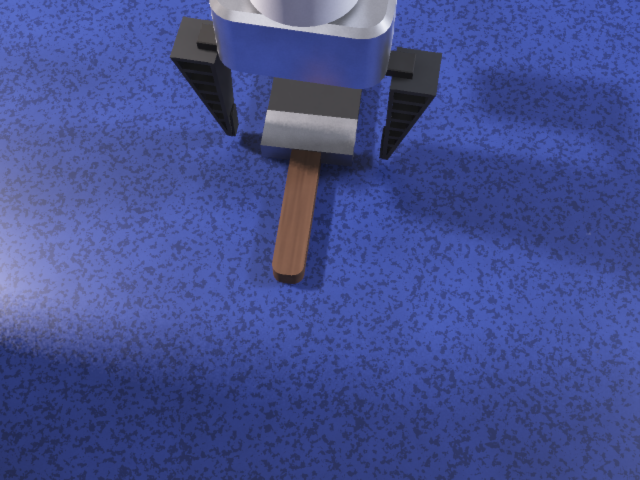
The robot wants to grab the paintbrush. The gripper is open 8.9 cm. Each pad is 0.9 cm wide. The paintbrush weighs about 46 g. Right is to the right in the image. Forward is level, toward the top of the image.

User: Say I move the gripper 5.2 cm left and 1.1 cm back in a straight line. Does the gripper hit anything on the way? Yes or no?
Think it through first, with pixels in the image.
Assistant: Path of the gripper's tip: [308, 141] to [223, 156]
Height above the table: 0.8 cm to 0.8 cm
After 1.8 cm, a finger hits the paintbrush at [351, 159].
Answer: Yes
